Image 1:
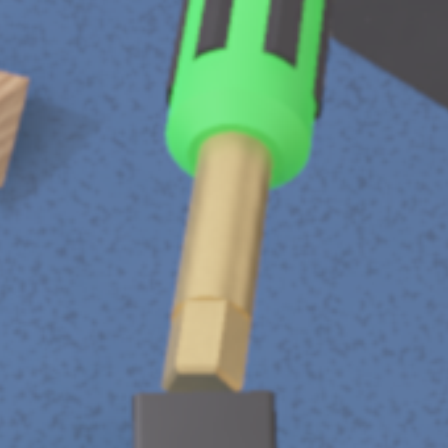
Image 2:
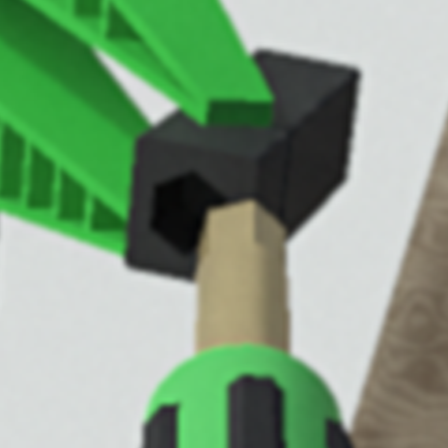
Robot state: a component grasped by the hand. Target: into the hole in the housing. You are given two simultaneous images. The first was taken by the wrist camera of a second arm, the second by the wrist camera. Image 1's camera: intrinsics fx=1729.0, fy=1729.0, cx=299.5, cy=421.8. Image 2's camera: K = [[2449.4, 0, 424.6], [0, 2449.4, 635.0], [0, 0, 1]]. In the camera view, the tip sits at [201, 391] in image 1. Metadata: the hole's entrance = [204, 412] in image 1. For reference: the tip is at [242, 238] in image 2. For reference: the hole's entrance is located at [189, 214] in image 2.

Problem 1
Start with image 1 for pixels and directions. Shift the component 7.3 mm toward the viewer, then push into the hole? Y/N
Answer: No. Tilt the component's tail end 7.8 deg to the left and 17.6 deg toward the viewer, pivoting on its tip. Roll it 8.9 deg anticlockwise, as seen from its tail end. Then make that move, and push it straight in.
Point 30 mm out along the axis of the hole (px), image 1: [198, 160]
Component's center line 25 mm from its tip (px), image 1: [225, 226]
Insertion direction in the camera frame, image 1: [0.04, 0.95, -0.31]
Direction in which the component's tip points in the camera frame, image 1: [-0.08, 0.81, -0.58]
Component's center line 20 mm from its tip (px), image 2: [243, 330]
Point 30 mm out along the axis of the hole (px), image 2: [93, 297]
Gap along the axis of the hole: 5.0 mm
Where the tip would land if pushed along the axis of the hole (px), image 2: [255, 225]
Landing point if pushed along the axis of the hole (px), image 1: [202, 433]
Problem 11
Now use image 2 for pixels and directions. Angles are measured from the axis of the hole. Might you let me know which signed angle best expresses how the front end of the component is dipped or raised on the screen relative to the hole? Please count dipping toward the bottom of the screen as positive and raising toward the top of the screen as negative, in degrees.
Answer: -10.2°
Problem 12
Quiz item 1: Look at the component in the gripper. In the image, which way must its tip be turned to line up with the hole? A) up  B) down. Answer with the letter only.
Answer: B
